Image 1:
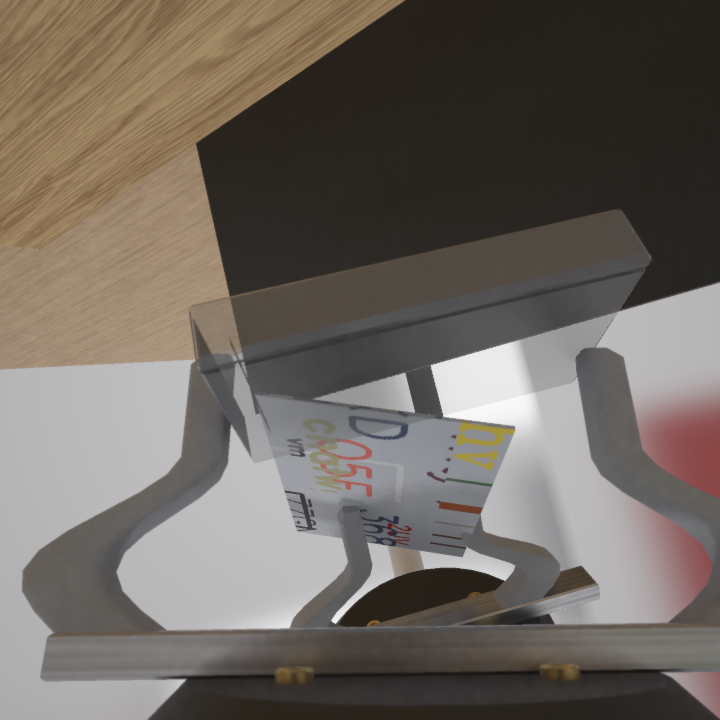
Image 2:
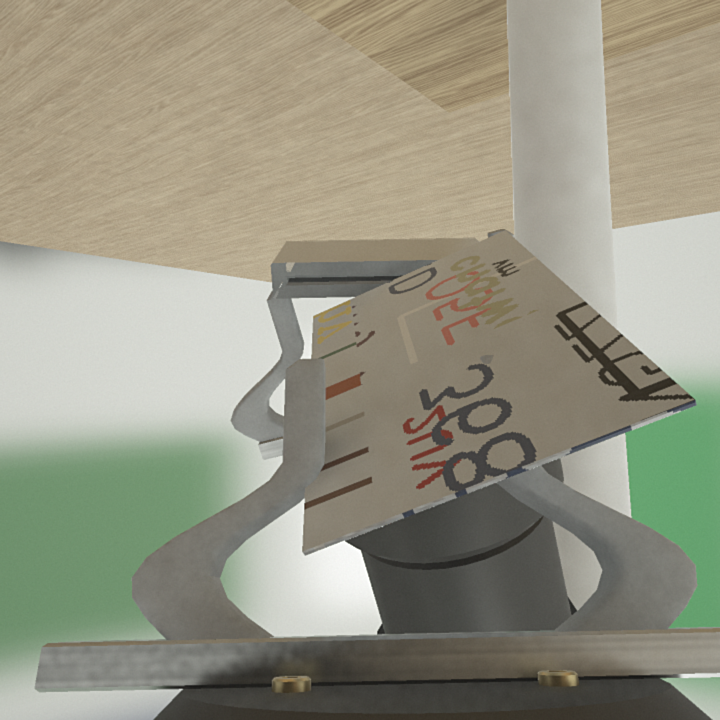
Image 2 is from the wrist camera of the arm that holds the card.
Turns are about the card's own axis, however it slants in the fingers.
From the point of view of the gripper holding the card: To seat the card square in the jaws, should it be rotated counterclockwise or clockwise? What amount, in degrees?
23 degrees clockwise
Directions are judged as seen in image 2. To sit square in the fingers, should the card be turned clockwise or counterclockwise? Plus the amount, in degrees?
23 degrees clockwise
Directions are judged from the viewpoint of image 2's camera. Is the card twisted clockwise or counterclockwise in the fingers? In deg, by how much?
23 degrees counterclockwise
